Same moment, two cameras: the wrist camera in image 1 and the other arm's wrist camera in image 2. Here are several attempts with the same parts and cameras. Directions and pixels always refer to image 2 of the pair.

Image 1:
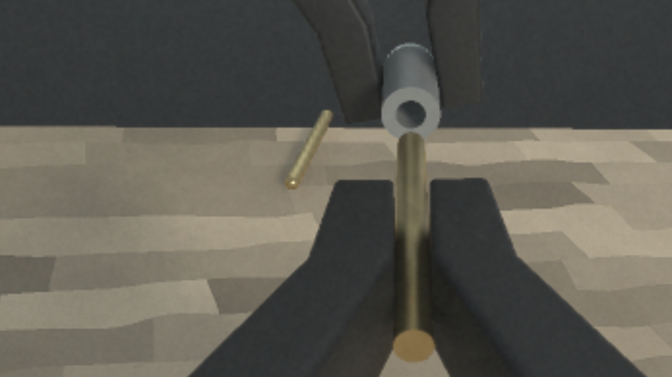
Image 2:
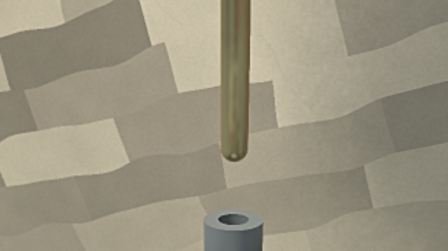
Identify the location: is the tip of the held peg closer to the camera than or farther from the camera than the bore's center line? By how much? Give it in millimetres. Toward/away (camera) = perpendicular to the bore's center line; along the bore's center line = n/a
0 mm

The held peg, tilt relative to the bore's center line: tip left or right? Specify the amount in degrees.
0°

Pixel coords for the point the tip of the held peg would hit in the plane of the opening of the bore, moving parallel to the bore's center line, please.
(233,219)

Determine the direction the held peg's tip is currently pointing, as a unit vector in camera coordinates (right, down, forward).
[-0.01, 0.91, 0.41]

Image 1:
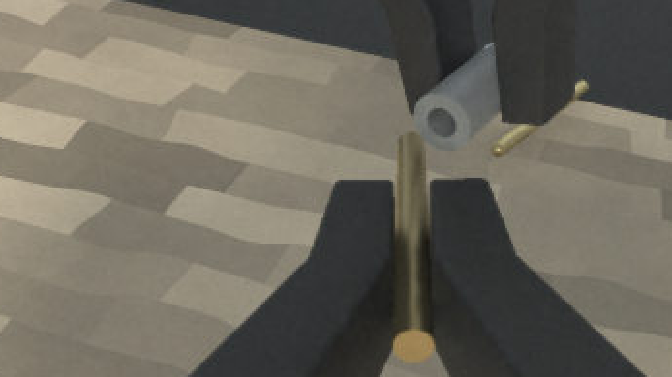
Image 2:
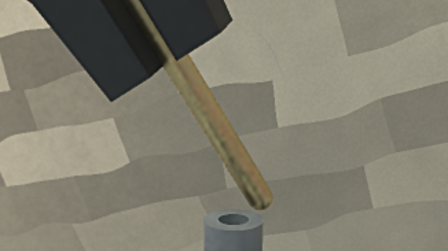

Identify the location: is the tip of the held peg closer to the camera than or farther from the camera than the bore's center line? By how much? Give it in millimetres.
4 mm farther

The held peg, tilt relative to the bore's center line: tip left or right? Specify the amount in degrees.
32° right

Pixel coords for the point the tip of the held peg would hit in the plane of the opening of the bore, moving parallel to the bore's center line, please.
(266,213)

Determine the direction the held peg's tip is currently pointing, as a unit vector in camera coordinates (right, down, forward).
[0.52, 0.78, 0.34]

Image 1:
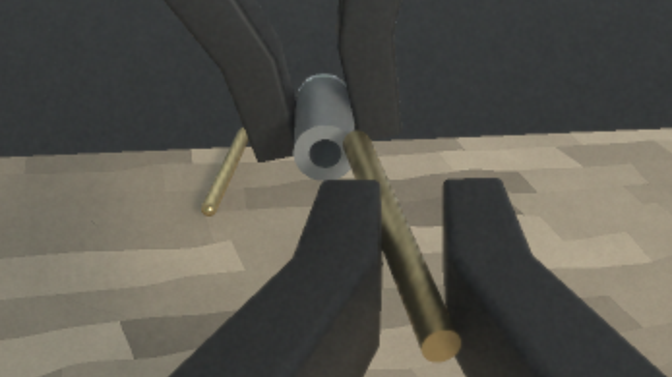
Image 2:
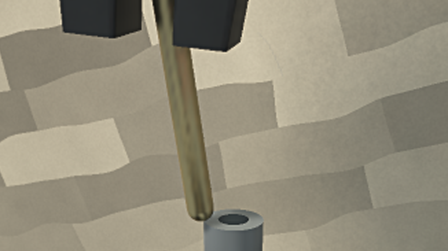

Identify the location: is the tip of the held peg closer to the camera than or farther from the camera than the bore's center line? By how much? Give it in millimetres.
2 mm closer

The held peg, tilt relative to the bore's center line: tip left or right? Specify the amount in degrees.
8° right

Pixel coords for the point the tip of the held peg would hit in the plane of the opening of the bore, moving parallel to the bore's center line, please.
(202,223)

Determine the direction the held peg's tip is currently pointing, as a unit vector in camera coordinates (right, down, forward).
[0.13, 0.92, 0.37]

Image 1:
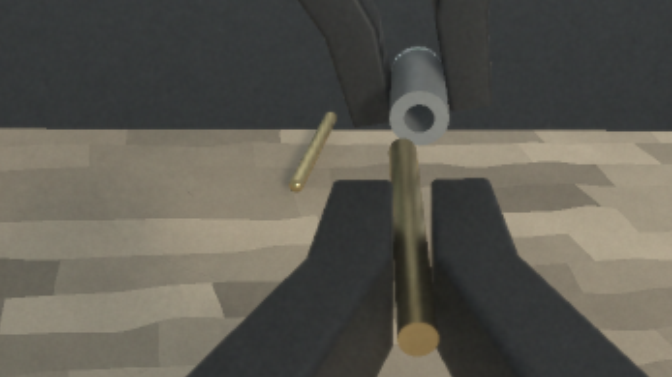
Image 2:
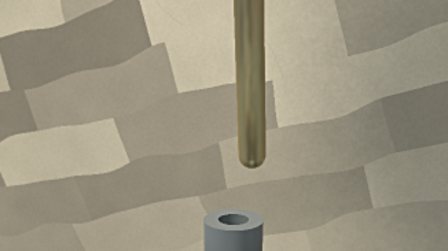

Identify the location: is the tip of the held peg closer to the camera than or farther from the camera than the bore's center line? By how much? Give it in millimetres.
1 mm farther

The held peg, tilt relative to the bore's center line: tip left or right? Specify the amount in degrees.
2° right

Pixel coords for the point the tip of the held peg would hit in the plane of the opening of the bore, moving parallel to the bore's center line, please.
(251,218)

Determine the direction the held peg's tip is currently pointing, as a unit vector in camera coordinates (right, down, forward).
[0.03, 0.90, 0.44]

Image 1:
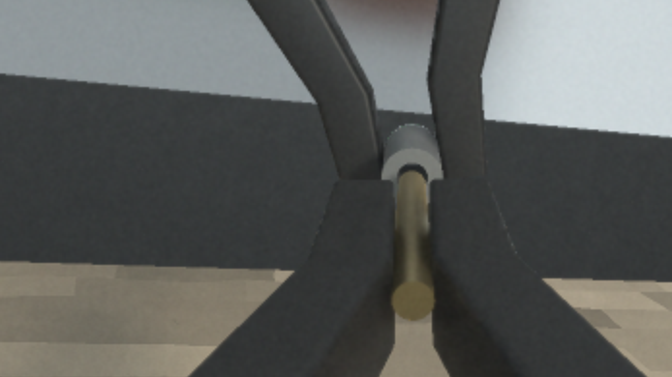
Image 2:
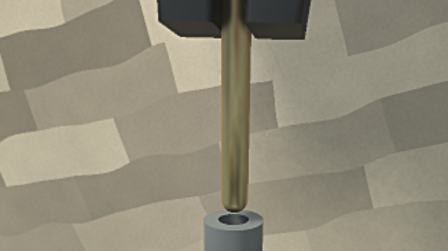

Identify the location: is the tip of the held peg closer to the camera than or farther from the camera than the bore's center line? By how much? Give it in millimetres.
0 mm

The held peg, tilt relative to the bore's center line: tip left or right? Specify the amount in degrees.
0°

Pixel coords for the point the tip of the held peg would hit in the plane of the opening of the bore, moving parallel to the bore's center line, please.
(234,218)

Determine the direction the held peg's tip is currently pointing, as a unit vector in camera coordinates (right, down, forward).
[-0.01, 0.91, 0.41]

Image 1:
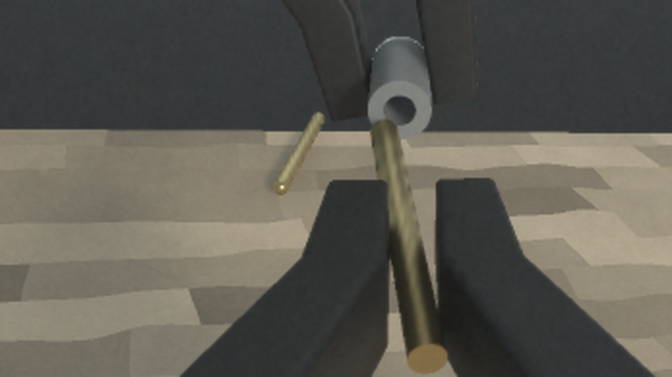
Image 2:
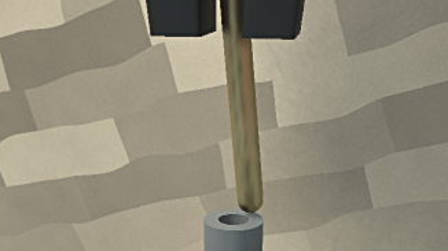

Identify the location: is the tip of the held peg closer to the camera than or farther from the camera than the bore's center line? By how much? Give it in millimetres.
2 mm farther

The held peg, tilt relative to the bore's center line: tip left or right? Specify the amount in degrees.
6° right

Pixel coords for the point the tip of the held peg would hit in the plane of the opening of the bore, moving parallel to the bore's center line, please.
(251,215)

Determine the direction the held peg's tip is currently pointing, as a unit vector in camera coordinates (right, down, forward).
[0.09, 0.95, 0.30]
